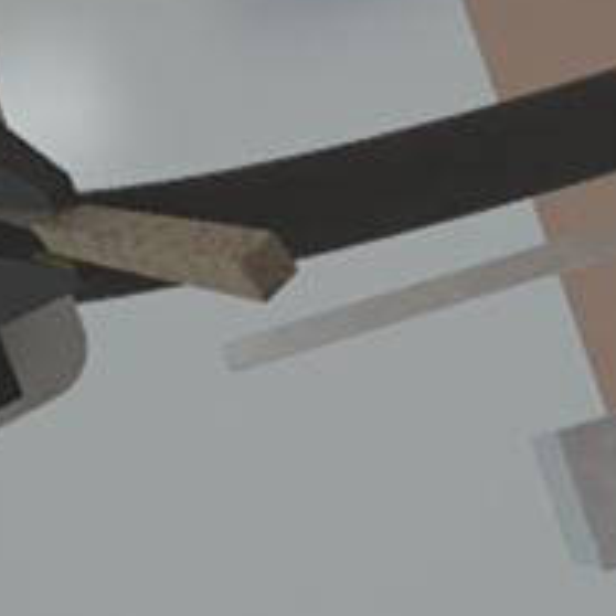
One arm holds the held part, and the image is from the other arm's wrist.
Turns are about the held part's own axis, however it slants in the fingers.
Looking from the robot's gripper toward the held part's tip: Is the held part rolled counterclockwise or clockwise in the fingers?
clockwise
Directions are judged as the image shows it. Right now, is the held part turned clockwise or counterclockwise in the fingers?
counterclockwise
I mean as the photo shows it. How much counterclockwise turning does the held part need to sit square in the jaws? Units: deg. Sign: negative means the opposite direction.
-18
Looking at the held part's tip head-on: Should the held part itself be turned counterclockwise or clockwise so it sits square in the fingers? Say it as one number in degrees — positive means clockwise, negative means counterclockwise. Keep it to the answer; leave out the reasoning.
18
